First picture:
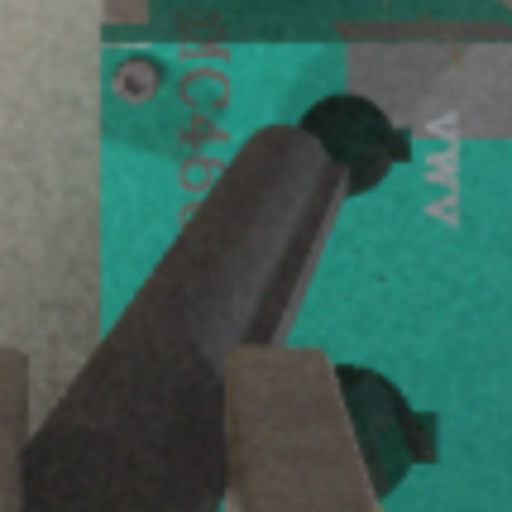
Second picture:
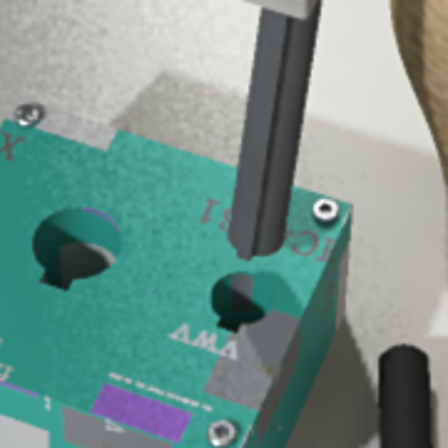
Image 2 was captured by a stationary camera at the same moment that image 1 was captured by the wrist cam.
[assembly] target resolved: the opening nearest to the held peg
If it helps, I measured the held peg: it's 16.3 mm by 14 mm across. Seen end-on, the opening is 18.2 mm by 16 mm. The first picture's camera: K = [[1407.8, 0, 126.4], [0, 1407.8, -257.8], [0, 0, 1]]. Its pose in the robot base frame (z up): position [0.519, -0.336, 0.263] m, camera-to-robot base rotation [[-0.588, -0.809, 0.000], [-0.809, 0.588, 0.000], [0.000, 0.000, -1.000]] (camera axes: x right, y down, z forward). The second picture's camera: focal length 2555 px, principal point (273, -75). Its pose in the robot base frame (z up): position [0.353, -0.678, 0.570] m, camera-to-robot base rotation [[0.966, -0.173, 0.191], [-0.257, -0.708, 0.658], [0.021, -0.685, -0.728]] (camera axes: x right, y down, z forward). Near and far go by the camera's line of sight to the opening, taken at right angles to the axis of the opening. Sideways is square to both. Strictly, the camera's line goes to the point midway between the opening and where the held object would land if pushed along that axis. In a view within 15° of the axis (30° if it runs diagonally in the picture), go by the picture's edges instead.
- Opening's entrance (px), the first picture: (344, 145)
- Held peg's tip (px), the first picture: (283, 171)
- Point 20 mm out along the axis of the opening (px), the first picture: (366, 186)
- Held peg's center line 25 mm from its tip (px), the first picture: (251, 228)
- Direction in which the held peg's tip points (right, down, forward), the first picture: [0.27, 0.00, 0.96]
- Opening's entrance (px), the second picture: (242, 298)
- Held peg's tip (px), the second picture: (255, 238)
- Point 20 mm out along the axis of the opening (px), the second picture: (243, 249)
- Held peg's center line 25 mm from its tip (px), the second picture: (268, 157)
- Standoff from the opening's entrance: 11 mm
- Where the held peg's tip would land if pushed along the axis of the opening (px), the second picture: (255, 264)
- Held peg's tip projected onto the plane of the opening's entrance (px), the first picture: (275, 149)

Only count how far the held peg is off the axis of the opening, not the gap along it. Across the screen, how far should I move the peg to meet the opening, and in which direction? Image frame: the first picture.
10 mm to the right

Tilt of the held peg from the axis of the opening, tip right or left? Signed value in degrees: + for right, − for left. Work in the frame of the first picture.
14

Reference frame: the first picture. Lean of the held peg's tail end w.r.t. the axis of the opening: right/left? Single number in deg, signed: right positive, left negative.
-14

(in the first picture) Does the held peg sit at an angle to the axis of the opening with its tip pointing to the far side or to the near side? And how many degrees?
Far side, 7°

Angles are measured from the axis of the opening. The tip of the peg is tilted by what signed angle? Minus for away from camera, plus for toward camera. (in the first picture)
-7°

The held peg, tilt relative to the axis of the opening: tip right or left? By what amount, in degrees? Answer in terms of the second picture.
Left, 6°
